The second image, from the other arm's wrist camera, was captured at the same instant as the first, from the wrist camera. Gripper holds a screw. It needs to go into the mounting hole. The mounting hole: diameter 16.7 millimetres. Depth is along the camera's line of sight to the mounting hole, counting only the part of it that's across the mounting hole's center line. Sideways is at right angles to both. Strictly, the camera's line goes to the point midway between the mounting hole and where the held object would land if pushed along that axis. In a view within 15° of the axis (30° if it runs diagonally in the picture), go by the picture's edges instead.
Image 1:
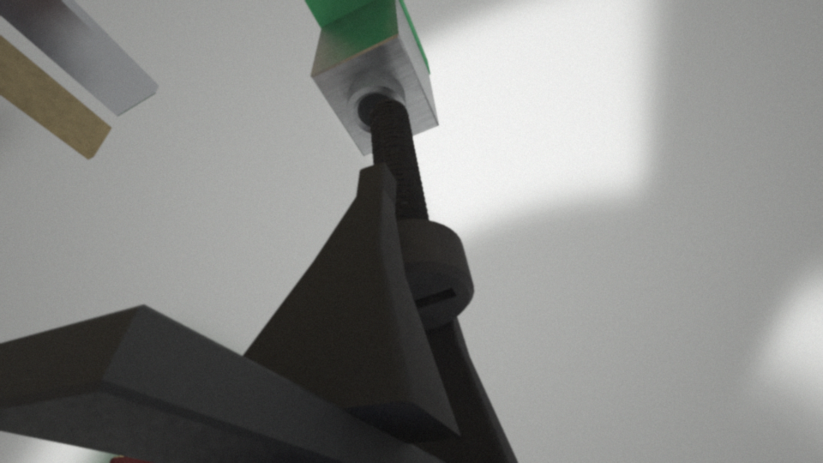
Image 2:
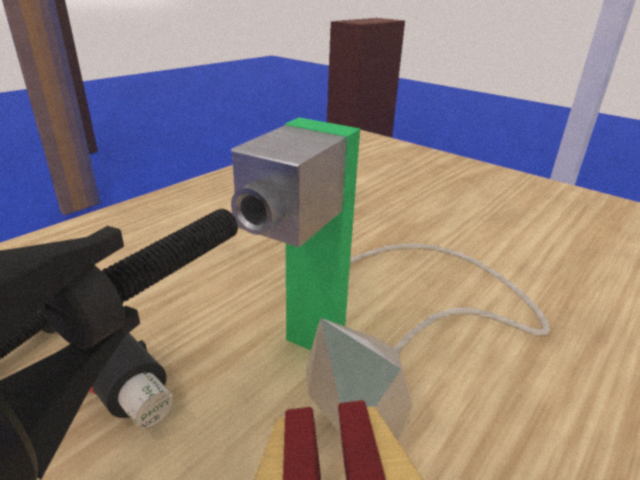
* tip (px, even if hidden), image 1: (389, 116)
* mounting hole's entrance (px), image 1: (376, 113)
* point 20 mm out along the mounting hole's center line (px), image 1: (377, 141)
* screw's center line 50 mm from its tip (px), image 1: (400, 200)
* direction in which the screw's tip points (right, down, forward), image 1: [-0.11, -0.73, 0.68]
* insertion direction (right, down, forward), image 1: [-0.06, -0.74, 0.67]
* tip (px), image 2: (226, 222)
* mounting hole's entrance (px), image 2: (251, 212)
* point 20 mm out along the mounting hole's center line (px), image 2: (226, 227)
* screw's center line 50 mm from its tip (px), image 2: (146, 267)
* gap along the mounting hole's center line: 11.1 mm
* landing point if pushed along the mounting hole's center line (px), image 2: (240, 213)
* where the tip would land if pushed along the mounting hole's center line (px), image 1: (388, 101)

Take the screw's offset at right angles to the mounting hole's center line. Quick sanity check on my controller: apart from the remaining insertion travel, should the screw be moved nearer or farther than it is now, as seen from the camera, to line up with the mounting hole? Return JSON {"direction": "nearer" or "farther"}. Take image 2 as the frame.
{"direction": "nearer"}

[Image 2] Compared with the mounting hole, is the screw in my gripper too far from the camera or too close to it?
It's too far from the camera.

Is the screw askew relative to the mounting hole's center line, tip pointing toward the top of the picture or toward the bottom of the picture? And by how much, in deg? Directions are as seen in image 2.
down, 2.0°

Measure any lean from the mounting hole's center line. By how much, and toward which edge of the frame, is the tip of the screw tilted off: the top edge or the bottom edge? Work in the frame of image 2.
2.0° toward the bottom edge

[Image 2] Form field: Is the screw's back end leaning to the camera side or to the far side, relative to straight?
The back end leans 2.3° to the far side.
